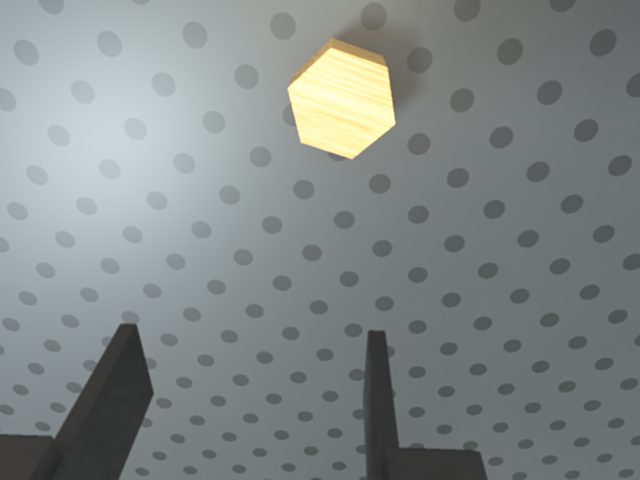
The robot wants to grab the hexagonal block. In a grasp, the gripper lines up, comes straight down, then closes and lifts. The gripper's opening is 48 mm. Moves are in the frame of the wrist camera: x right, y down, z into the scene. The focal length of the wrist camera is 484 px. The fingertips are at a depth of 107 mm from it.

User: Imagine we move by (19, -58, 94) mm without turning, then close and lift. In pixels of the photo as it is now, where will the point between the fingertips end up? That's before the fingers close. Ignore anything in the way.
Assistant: (330, 164)

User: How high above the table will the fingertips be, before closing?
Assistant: 10 mm

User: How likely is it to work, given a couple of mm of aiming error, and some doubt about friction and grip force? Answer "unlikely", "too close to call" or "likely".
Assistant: unlikely
